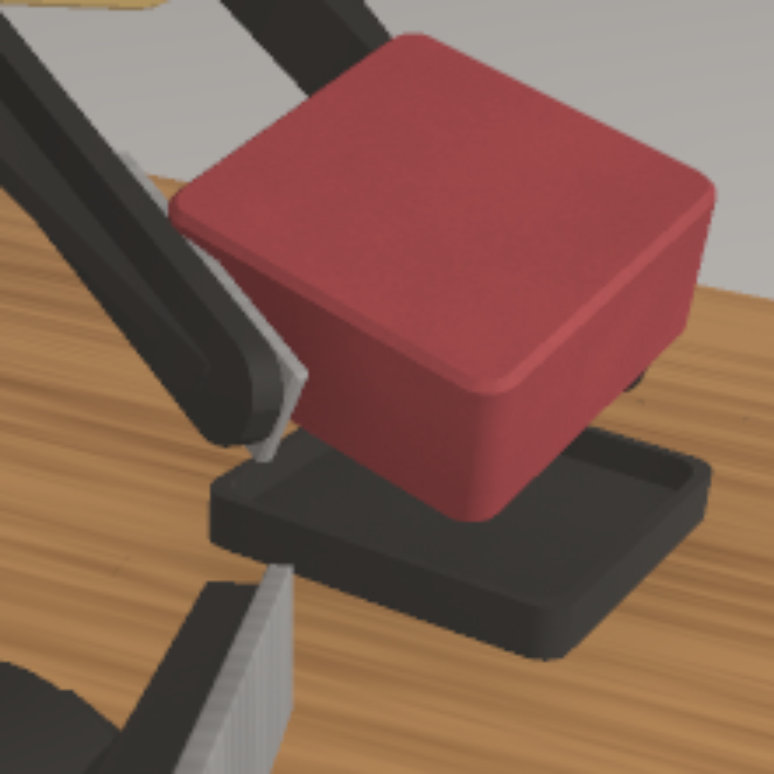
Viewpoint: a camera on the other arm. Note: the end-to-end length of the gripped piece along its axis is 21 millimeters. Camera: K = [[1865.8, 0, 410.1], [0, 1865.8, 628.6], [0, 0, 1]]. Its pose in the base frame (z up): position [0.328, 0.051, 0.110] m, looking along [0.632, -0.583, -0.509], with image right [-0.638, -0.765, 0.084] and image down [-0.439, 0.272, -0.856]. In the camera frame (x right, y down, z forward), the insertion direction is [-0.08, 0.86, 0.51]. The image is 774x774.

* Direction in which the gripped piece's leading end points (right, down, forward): [-0.06, 0.62, 0.78]
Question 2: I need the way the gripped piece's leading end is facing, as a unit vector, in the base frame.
[0.26, -0.24, -0.93]
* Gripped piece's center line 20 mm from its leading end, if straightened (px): (450, 166)
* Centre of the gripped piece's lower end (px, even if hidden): (433, 335)
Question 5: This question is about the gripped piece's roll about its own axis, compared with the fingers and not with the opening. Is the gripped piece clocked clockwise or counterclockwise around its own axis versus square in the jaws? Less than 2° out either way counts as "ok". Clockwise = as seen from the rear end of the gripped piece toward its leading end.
Counterclockwise
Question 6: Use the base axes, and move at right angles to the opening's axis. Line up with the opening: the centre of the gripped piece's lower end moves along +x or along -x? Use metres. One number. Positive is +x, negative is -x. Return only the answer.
0.0019
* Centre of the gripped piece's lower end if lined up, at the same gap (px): (488, 314)
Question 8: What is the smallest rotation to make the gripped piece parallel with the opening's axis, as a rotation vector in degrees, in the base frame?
[14, 15, 0]
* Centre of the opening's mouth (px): (470, 476)
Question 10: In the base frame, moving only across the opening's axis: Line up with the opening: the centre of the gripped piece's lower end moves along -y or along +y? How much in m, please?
-y, 0.0103 m
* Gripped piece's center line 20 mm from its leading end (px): (447, 198)
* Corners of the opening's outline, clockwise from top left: (216, 488), (402, 374), (704, 465), (554, 605)
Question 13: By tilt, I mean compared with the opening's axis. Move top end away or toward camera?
away
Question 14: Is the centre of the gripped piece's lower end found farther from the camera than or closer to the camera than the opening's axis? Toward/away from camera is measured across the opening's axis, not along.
Closer
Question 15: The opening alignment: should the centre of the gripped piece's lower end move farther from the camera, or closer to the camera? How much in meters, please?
Farther, 0.0084 m
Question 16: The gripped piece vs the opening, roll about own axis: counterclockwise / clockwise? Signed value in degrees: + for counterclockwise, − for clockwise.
-6
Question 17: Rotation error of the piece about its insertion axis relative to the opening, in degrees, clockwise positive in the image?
+6
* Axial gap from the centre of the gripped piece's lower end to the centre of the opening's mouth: 0.0218 m
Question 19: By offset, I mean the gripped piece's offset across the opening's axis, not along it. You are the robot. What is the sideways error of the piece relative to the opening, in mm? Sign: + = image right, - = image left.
-6.1 mm
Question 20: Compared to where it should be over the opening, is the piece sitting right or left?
left
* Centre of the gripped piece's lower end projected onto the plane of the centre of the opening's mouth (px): (417, 501)
